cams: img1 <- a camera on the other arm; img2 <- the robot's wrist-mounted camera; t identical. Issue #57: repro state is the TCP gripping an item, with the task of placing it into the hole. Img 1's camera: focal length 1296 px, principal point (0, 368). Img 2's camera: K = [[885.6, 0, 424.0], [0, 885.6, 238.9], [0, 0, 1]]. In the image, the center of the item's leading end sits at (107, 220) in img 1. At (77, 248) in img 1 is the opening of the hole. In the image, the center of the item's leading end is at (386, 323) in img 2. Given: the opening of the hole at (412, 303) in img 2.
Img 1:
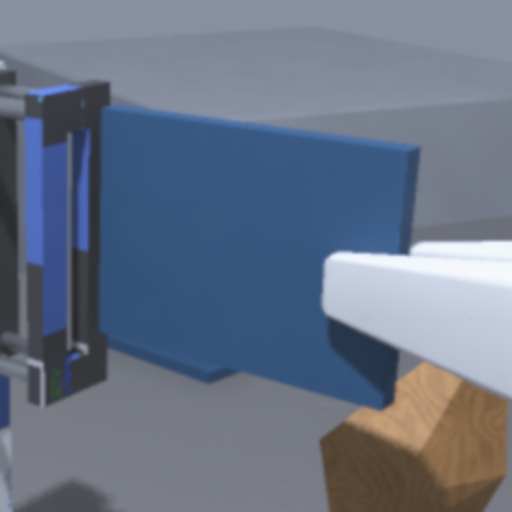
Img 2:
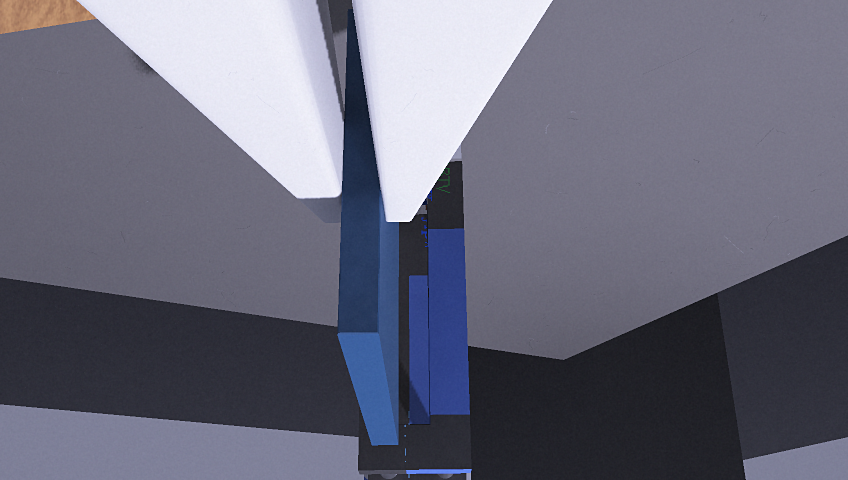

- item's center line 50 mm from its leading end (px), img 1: (277, 256)
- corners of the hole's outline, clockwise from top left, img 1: (67, 133), (88, 128), (86, 353), (67, 361)
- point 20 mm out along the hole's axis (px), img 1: (140, 262)
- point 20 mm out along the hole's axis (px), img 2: (410, 273)
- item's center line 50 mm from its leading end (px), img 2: (373, 237)
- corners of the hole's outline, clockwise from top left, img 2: (397, 196), (426, 195), (429, 423), (396, 424)
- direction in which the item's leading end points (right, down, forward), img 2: [0.01, 0.41, 0.91]
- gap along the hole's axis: 5 mm
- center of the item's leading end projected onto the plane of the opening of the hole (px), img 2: (387, 329)
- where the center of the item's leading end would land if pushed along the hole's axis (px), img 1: (93, 217)
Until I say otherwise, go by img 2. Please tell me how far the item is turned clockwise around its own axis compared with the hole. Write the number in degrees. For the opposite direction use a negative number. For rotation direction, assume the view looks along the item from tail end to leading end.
0.0
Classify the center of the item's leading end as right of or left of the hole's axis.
left
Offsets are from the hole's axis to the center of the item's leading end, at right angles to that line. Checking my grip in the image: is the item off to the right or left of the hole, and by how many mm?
Left, 7 mm
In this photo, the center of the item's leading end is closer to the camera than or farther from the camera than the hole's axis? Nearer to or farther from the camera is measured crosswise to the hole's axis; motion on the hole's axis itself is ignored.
closer
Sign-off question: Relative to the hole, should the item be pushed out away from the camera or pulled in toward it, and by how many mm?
Out away from the camera, 6 mm
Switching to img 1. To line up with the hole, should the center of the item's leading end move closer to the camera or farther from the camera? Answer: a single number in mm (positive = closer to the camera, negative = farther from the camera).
4
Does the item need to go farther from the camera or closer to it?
Closer to the camera, by 4 mm.
